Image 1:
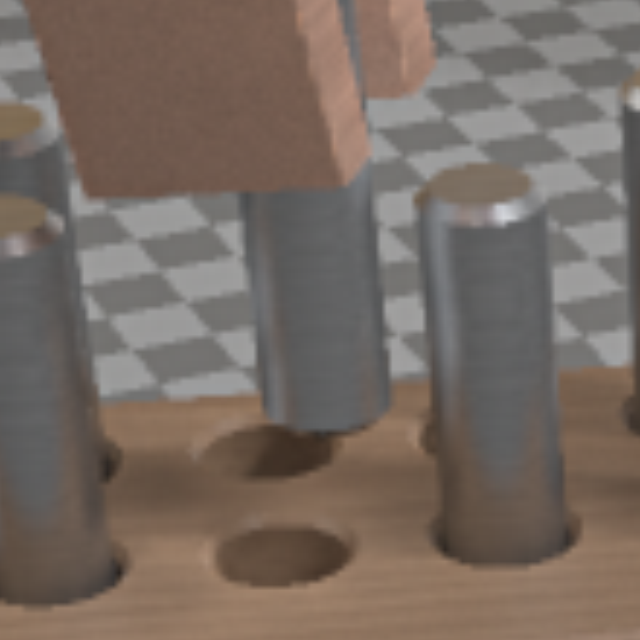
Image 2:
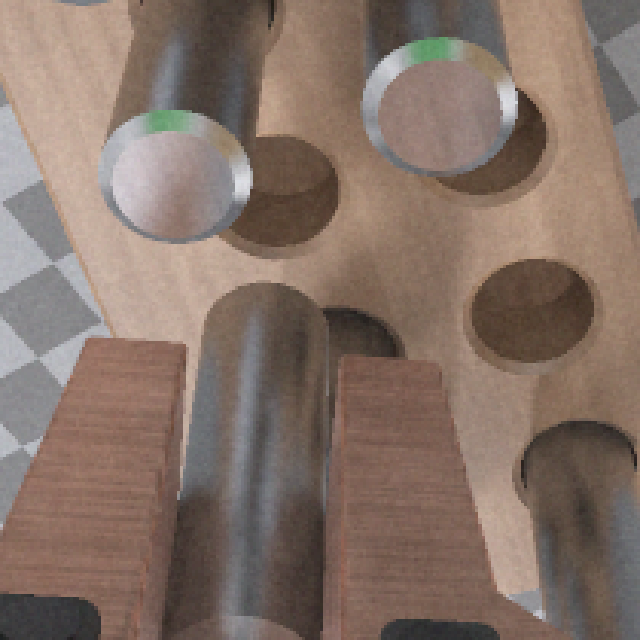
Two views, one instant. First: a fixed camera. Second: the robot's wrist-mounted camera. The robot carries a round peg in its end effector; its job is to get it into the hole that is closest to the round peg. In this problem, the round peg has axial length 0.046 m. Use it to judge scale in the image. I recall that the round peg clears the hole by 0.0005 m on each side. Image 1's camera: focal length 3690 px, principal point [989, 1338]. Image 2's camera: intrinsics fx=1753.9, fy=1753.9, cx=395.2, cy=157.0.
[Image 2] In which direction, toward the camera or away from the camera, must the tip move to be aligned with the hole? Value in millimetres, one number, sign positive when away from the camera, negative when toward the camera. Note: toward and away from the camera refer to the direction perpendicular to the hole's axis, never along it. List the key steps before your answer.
Image 2: tip at [266, 328], hole at [275, 196]
Image 1: tip at [328, 414], hole at [279, 548]
Let g be the gap along the axis, d the offset away from image 2's camera, and s the offset to the right in image 2
s ≈ 0.2 mm
In image 2 it looks 12.5 mm out along the axis: 0.49 g + 0.87 d = 12.5
In image 1 it looks 11.7 mm out along the axis: 0.88 g - 0.17 d + 0.44 s = 11.7
Solving: g = 14.4 mm, d = 6.3 mm
Final answer: -6.3
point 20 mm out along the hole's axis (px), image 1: [256, 352]
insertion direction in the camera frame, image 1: [-0.02, 0.76, 0.65]
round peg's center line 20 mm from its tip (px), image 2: [255, 461]
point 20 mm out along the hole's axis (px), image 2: [266, 306]
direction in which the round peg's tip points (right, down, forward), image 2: [-0.02, -0.47, 0.88]
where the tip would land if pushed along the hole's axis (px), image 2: [273, 249]
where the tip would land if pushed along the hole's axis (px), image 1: [343, 554]

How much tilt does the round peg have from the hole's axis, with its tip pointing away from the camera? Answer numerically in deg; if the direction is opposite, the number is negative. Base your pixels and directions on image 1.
0
